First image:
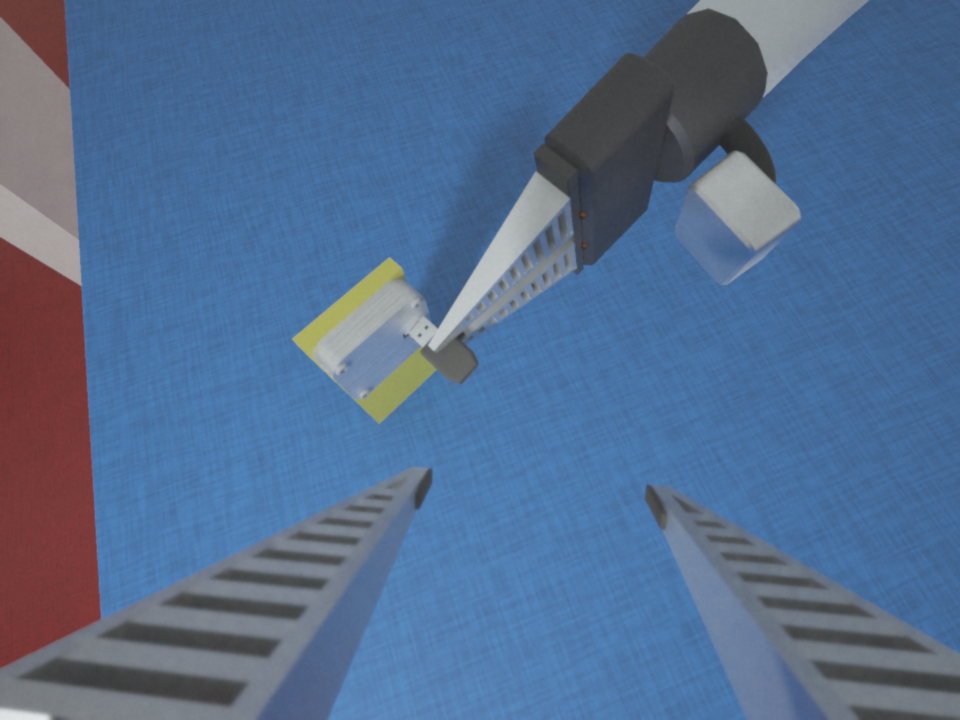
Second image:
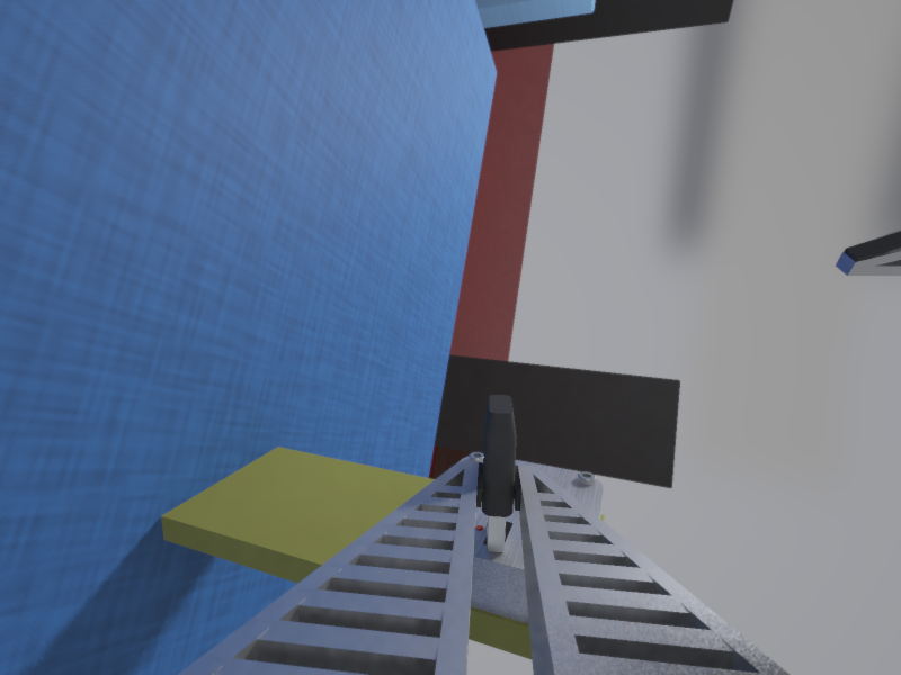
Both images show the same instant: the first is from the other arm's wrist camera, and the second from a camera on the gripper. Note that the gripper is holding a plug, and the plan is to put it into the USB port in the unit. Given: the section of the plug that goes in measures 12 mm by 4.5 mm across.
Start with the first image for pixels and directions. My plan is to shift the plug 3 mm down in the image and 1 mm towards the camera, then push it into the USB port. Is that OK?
No. Twist the plug 15.5° clockwise, as seen from its tail end. Then make that move, and push it straight in.
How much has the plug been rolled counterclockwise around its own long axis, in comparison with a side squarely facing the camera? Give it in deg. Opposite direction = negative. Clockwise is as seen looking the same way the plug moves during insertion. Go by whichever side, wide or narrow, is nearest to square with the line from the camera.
+3.8
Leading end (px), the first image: [417, 325]
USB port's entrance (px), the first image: [412, 328]
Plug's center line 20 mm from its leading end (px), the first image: [443, 350]
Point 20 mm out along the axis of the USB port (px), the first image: [439, 353]
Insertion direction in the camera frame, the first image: [-0.71, -0.64, 0.28]
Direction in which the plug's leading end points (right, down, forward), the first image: [-0.71, -0.64, 0.28]
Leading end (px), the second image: [495, 538]
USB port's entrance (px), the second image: [498, 533]
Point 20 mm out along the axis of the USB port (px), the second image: [501, 466]
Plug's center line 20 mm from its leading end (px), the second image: [498, 470]
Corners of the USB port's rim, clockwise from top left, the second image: [495, 518], [513, 522], [502, 549], [482, 544]
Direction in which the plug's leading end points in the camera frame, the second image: [-0.01, 0.98, 0.22]
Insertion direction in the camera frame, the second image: [-0.01, 0.98, 0.22]
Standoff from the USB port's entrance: 0 mm
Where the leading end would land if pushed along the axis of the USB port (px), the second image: [495, 539]
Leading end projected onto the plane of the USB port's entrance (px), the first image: [416, 325]
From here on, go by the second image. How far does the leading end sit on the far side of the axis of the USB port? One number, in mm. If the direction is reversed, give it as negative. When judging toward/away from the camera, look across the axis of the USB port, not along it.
-3
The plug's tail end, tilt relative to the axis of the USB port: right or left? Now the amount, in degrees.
Left, 0.2°
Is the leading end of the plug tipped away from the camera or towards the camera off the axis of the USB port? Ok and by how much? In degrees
0.0°
